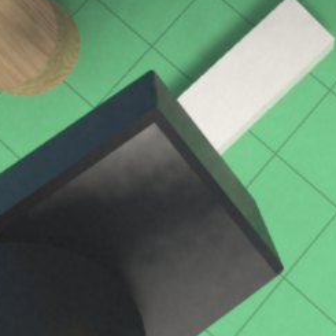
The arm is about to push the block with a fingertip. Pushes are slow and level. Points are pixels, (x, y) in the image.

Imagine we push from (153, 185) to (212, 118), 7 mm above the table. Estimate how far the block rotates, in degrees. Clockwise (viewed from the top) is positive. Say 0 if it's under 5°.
0
